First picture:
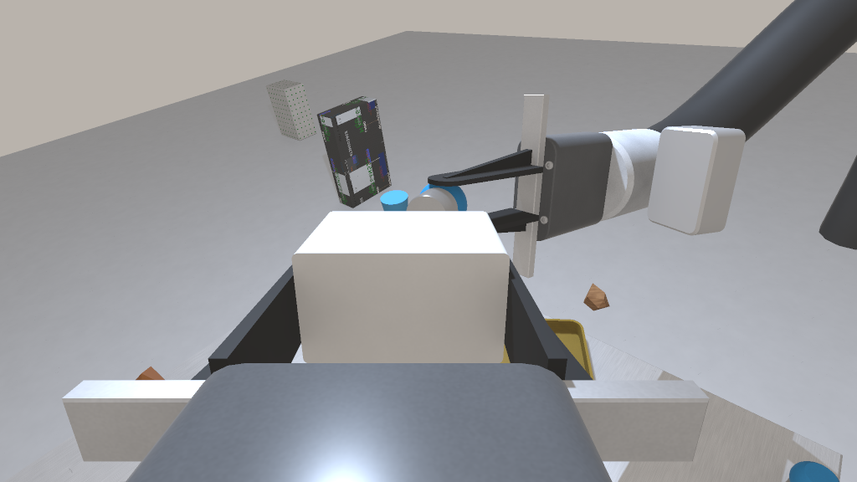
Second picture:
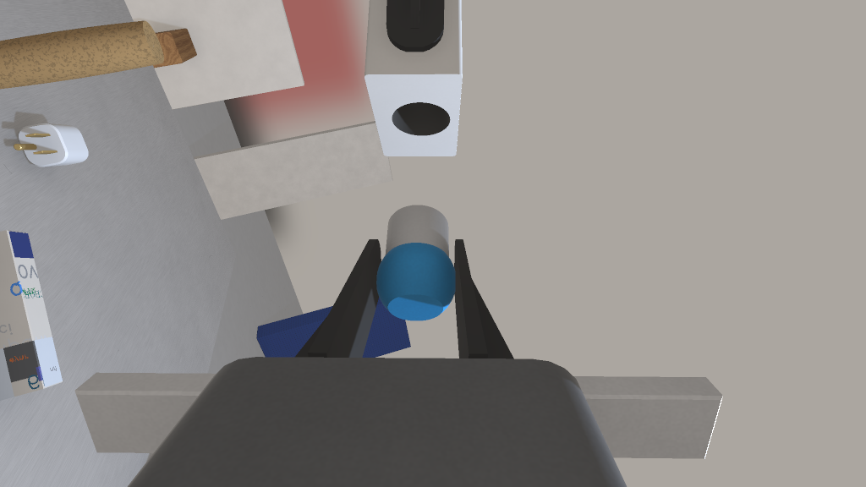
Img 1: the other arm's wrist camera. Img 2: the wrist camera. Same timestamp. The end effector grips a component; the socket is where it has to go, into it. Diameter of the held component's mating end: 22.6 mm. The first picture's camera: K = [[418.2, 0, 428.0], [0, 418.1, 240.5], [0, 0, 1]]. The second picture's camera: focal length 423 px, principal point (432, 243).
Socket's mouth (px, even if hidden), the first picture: (411, 251)
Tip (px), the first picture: (426, 217)
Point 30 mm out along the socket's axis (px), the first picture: (414, 228)
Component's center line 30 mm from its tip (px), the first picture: (444, 203)
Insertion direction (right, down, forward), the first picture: [0.00, 0.33, -0.94]
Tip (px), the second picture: (418, 224)
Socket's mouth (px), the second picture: (421, 120)
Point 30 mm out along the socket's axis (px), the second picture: (419, 185)
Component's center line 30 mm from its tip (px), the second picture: (416, 293)
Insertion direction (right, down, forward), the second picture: [0.01, -0.96, 0.29]
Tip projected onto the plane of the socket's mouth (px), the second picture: (420, 112)
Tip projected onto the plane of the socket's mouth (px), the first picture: (425, 252)
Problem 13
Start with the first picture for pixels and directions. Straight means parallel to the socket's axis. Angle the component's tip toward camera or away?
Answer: toward
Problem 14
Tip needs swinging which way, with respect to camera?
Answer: Toward the camera.
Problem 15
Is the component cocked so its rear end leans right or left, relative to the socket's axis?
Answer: Right
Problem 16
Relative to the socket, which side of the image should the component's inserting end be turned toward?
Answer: Right
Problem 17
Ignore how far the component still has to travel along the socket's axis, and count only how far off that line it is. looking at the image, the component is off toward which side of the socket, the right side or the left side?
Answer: the right side
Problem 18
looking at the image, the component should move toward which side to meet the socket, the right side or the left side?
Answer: the left side
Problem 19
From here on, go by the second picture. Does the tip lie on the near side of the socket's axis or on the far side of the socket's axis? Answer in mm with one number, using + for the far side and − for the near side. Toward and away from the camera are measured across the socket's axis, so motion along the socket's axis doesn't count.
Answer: -5
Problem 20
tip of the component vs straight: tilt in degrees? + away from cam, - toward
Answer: +20°
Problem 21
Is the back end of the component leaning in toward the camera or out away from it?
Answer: toward
